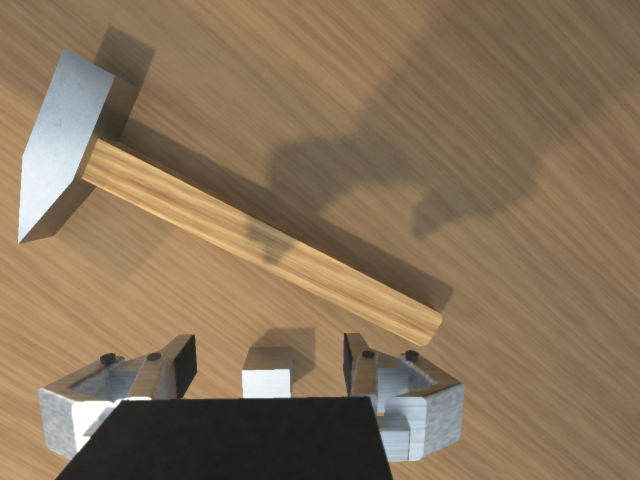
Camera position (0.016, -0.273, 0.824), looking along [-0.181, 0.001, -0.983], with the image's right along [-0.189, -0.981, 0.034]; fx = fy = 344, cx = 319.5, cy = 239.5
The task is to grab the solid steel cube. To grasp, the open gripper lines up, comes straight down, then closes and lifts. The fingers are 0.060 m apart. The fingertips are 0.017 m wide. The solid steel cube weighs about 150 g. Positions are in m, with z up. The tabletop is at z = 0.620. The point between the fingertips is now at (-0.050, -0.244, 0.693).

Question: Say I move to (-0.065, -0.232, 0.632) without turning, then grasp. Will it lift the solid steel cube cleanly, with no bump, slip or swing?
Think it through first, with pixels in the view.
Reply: Open fingertips: (216, 328) and (318, 327)
Their height above the table: 0.012 m
Way in: clear.
Between the pads: nothing. They close 0.010 m to the side of it.
Answer: No.

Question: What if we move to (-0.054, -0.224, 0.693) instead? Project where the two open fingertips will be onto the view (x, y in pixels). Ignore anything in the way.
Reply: (152, 372) and (299, 371)

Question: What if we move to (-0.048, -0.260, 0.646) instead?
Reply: (253, 300) and (364, 299)

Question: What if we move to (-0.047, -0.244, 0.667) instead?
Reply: (211, 321) and (337, 320)

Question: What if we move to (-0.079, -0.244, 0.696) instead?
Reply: (211, 422) and (356, 420)

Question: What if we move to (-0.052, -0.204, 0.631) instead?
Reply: (164, 316) and (267, 315)

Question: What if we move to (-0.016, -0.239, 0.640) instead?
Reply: (203, 249) and (315, 249)

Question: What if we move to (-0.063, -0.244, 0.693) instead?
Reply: (206, 382) and (350, 380)
